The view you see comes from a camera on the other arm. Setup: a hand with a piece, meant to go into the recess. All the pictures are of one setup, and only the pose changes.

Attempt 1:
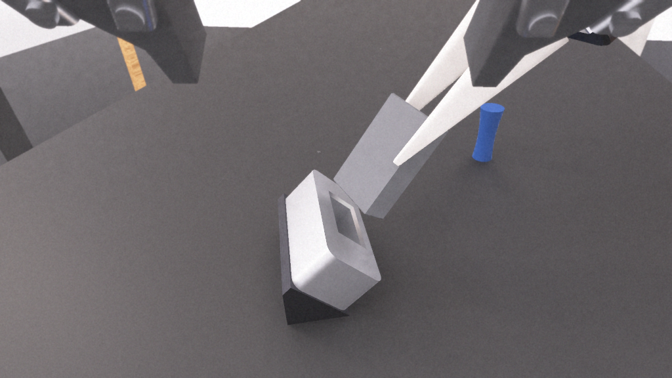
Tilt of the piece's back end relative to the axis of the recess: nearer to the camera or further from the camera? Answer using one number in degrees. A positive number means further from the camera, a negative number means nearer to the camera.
3.1
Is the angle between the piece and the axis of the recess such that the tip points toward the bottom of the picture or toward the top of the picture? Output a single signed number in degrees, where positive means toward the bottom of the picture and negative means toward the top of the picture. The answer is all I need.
10.5
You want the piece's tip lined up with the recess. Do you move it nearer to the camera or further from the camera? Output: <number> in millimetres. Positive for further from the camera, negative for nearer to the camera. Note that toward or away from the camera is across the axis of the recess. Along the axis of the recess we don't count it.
-3.6
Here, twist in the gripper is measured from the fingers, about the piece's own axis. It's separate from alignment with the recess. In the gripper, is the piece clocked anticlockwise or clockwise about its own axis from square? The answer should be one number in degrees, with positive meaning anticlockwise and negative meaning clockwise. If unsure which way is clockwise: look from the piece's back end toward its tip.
30.4
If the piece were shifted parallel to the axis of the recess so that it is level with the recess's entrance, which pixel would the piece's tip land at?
(343, 212)
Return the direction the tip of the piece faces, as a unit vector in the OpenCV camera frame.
[-0.55, 0.79, 0.27]

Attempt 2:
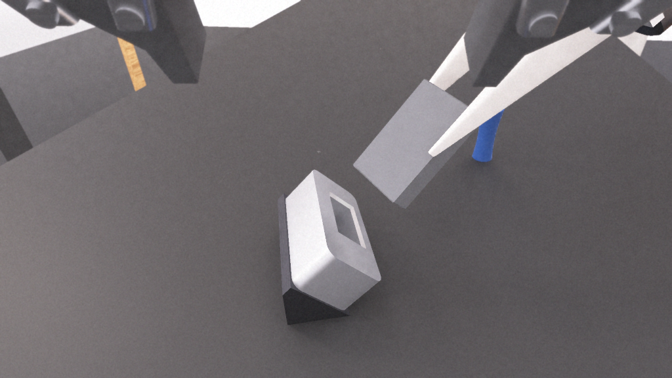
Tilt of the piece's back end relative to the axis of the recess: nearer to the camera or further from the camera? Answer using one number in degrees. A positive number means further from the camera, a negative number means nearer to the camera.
10.2
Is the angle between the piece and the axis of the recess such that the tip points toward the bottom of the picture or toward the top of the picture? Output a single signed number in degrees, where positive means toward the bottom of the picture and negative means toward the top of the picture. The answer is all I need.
6.1
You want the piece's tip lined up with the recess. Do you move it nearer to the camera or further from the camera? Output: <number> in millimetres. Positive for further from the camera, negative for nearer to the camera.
3.2
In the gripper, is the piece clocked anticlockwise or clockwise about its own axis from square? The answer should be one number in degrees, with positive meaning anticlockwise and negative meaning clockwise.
27.7
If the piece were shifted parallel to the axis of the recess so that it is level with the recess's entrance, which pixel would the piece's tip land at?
(344, 219)
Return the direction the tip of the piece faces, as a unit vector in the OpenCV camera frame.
[-0.63, 0.76, 0.16]

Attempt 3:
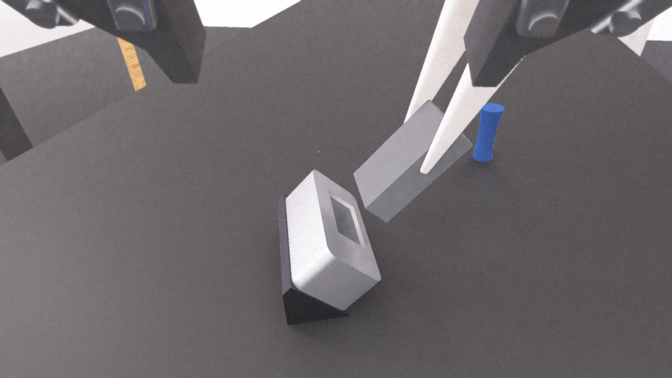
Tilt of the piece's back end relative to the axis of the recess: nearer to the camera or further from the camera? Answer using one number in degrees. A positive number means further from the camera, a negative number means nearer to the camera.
0.0
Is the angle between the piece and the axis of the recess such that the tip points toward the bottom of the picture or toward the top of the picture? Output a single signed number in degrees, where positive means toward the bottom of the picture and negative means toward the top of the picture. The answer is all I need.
0.0
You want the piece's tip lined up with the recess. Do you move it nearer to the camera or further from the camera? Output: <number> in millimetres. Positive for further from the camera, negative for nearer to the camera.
-0.5
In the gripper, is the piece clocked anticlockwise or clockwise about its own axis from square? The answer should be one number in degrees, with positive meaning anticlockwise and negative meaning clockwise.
0.0
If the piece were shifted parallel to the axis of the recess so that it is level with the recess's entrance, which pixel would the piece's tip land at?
(346, 218)
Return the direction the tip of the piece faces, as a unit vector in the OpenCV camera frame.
[-0.67, 0.66, 0.34]

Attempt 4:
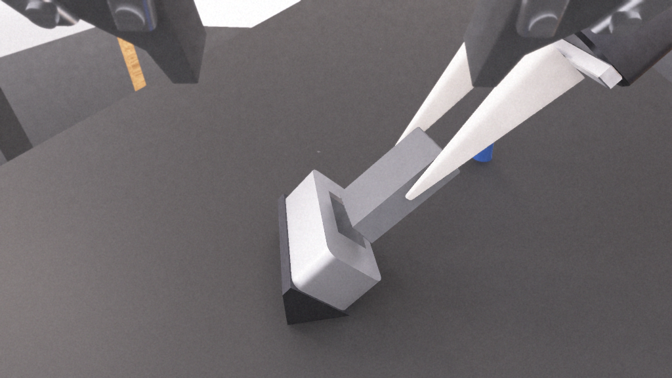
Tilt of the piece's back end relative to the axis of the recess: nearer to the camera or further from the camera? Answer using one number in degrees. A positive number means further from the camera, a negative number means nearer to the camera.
8.1
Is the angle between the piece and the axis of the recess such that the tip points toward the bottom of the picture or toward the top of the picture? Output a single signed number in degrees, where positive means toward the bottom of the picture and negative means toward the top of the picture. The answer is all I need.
-3.2
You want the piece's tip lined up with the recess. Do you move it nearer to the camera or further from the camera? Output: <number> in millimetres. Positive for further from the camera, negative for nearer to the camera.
4.0
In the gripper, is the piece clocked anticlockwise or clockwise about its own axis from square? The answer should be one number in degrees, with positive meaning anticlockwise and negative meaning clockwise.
-1.1
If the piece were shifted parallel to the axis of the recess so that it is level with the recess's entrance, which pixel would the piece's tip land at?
(348, 223)
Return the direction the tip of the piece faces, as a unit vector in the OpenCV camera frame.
[-0.74, 0.64, 0.20]

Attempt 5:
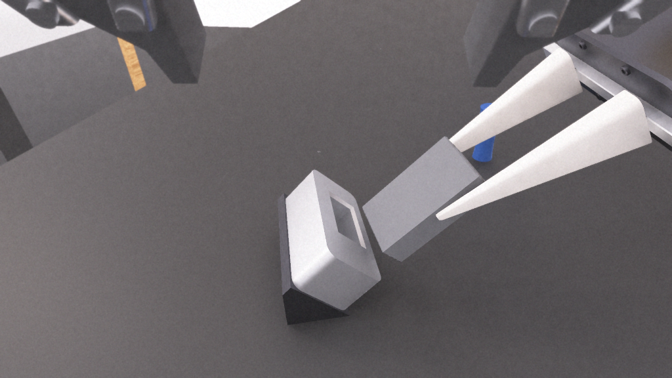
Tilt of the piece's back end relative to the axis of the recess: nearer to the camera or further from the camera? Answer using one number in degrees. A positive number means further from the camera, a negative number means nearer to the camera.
1.7
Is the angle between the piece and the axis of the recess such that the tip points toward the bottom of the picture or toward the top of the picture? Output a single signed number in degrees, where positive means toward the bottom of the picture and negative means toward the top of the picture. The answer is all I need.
-2.4
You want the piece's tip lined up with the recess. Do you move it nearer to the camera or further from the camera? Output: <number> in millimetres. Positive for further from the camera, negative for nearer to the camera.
6.7
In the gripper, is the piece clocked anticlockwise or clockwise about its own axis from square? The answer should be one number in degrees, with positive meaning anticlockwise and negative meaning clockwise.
10.0
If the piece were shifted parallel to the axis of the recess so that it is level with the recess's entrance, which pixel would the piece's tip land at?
(366, 246)
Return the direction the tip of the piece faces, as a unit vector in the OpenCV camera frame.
[-0.70, 0.64, 0.31]

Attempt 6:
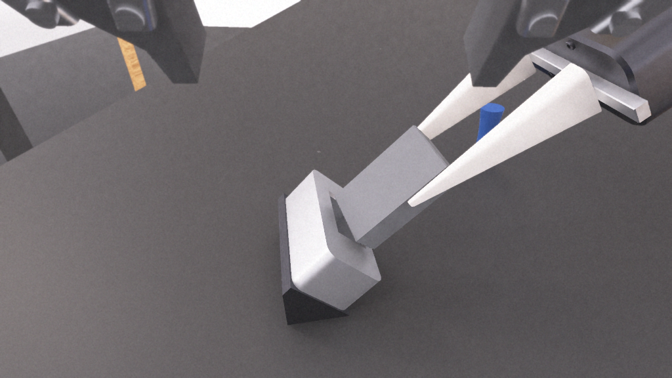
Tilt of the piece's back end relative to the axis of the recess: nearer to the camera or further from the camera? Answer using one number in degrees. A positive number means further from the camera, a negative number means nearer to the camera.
1.6
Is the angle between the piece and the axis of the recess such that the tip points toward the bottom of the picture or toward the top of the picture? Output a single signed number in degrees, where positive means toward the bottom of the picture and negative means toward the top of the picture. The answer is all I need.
-2.4
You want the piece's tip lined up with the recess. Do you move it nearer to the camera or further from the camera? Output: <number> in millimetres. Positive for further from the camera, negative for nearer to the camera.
7.3
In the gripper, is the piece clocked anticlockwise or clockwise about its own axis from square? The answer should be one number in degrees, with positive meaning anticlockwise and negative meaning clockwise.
13.6
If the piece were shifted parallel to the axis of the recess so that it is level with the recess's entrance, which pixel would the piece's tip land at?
(348, 226)
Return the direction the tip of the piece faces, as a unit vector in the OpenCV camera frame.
[-0.70, 0.64, 0.31]

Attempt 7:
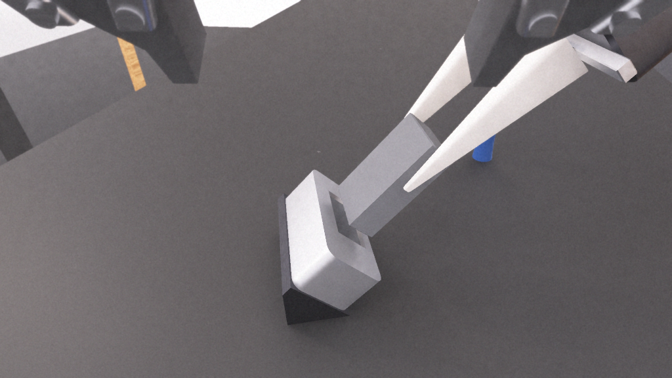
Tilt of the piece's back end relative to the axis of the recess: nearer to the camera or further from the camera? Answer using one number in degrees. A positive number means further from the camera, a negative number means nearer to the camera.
-2.1
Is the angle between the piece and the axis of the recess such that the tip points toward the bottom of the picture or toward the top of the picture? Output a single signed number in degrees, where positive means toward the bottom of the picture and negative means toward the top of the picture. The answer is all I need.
0.8
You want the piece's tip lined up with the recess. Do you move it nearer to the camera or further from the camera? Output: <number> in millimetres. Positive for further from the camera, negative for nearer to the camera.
3.3
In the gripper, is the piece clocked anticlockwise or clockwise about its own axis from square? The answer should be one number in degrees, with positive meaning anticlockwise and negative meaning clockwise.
-1.7
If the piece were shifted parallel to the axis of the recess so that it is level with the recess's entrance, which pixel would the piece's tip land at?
(345, 219)
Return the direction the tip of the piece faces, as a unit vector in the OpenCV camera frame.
[-0.65, 0.67, 0.37]

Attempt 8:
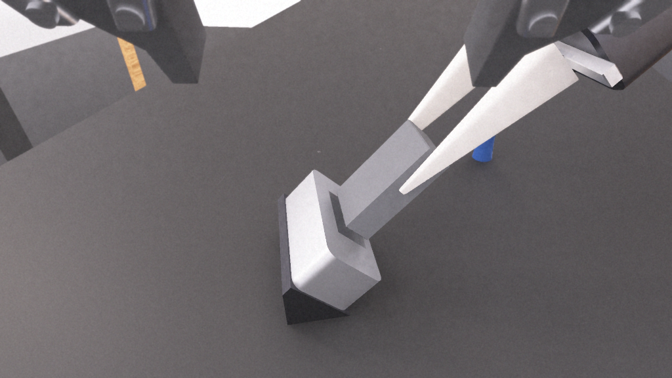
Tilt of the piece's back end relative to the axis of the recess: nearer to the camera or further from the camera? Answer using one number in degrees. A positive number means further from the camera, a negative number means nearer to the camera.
0.0
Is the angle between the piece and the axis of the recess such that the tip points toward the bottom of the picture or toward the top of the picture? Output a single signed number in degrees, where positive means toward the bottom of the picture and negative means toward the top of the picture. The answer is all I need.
0.0
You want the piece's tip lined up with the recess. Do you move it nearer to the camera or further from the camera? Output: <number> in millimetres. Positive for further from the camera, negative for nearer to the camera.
0.0
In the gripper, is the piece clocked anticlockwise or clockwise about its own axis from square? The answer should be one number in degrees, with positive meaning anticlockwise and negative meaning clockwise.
0.0
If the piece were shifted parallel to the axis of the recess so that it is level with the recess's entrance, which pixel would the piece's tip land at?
(346, 218)
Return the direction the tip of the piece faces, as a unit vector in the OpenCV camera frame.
[-0.67, 0.66, 0.34]
